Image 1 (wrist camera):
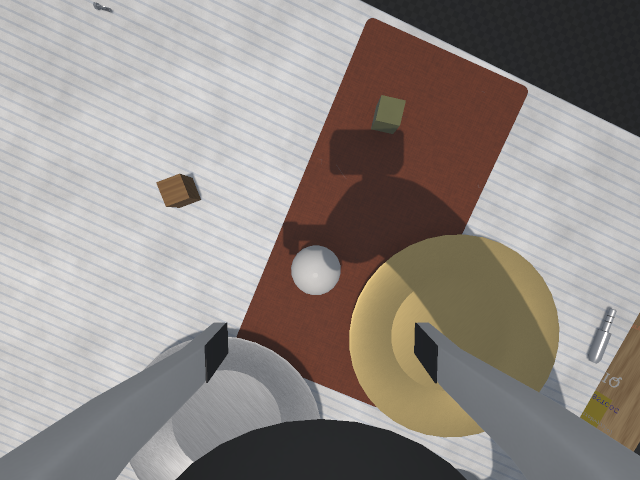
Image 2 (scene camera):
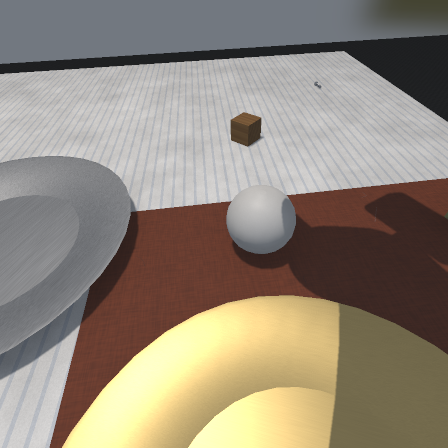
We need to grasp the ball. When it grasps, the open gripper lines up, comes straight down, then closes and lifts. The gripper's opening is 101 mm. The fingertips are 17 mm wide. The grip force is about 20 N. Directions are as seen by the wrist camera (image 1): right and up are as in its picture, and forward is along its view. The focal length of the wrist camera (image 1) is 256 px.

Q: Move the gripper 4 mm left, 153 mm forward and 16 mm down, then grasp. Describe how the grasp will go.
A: A finger catches its edge, and pushes it aside.

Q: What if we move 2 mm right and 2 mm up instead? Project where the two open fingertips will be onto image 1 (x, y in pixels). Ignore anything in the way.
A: (231, 333) and (417, 333)

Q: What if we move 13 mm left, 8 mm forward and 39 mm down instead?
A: (209, 401) and (386, 401)

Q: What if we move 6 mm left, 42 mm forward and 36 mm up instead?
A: (241, 263) and (383, 263)

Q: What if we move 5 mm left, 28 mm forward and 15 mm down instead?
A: (234, 344) and (390, 344)
